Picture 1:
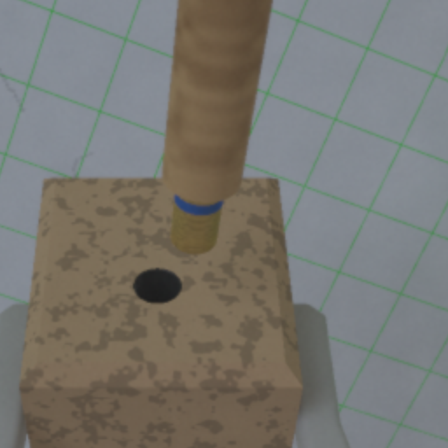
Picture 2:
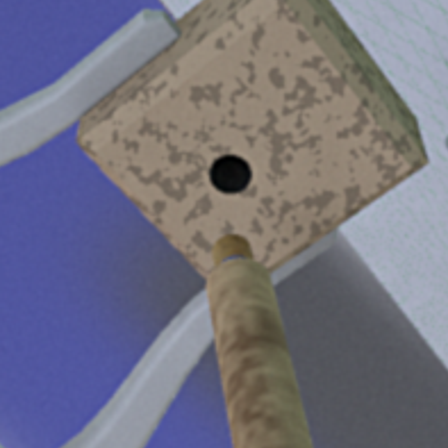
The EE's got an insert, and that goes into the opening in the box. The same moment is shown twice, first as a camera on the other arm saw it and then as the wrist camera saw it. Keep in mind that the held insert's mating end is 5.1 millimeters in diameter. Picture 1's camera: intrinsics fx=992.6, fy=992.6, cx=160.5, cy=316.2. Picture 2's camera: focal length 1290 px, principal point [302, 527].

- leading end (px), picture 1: [193, 239]
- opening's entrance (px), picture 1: [157, 285]
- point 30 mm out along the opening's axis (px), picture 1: [156, 71]
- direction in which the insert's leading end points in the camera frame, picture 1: [-0.08, 0.70, 0.71]
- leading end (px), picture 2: [231, 250]
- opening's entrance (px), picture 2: [230, 174]
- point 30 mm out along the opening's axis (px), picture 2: [234, 297]
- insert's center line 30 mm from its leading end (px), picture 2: [261, 392]
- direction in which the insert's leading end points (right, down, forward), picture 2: [-0.15, -0.68, 0.72]
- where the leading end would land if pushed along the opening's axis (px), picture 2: [230, 209]
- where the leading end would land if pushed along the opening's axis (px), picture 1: [191, 306]
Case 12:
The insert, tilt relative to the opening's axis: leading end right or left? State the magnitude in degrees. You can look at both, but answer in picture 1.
left, 4°
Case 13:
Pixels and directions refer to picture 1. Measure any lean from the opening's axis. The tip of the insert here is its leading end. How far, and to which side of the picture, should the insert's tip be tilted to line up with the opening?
4° to the right
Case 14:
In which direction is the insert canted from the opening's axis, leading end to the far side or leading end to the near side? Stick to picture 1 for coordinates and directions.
near side
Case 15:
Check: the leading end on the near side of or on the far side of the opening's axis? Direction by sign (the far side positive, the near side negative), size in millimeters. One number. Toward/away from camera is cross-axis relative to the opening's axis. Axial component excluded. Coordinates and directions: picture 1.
-3.1
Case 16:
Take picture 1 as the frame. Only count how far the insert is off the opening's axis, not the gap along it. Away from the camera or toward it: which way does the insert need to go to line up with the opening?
away
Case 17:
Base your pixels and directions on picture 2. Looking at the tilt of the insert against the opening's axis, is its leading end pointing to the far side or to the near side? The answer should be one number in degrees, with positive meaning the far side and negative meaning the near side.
-1
